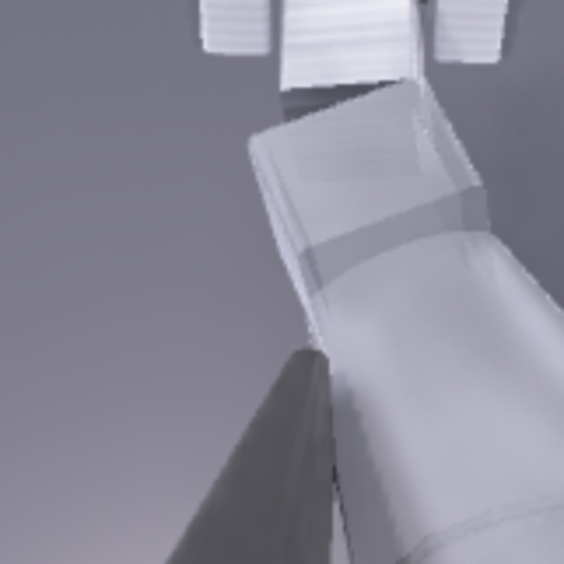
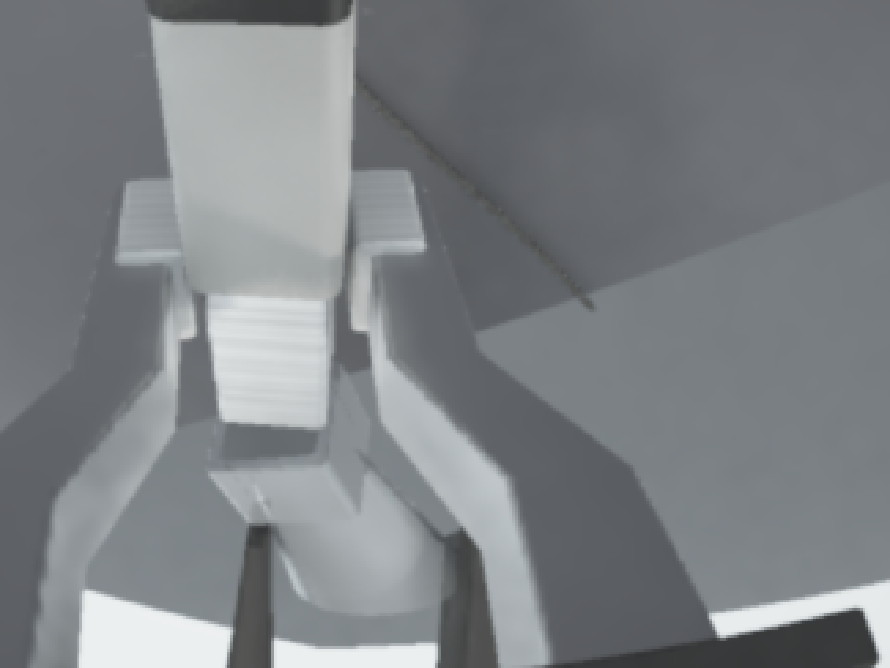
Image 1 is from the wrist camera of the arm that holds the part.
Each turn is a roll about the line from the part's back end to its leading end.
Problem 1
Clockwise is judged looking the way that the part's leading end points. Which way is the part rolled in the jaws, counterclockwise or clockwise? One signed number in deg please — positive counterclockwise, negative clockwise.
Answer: 6

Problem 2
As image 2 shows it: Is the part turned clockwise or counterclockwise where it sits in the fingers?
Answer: clockwise

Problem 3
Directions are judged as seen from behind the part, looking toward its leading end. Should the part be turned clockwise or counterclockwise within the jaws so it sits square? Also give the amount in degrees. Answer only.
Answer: clockwise, 6 degrees

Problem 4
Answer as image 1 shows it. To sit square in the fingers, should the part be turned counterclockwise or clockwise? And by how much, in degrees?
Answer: clockwise, 6 degrees
